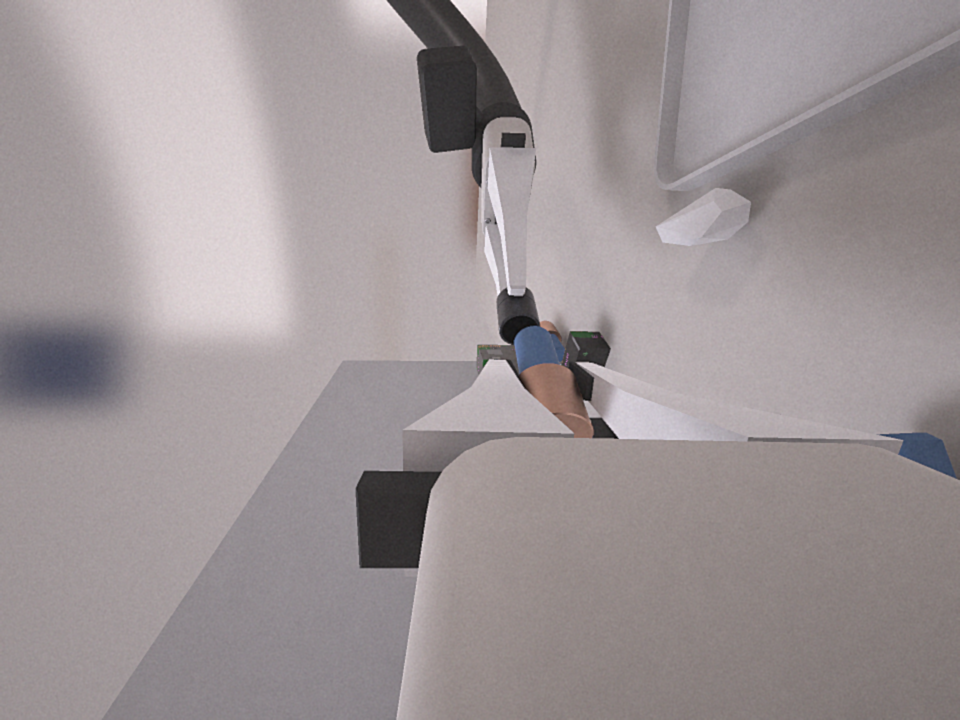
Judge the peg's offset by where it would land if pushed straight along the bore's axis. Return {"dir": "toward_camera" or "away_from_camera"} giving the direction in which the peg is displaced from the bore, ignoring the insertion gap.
{"dir": "toward_camera"}
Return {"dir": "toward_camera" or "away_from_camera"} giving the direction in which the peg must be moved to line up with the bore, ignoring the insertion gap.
{"dir": "away_from_camera"}
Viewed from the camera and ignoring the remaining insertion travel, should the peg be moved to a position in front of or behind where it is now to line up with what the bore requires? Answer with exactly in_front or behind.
behind
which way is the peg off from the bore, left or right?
right
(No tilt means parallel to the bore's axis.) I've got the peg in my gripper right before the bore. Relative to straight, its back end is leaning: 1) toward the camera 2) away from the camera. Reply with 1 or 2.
1
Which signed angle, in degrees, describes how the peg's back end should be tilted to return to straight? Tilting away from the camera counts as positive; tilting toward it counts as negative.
+4°
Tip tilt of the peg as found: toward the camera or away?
As found, the tip is tilted 4° away from the camera.
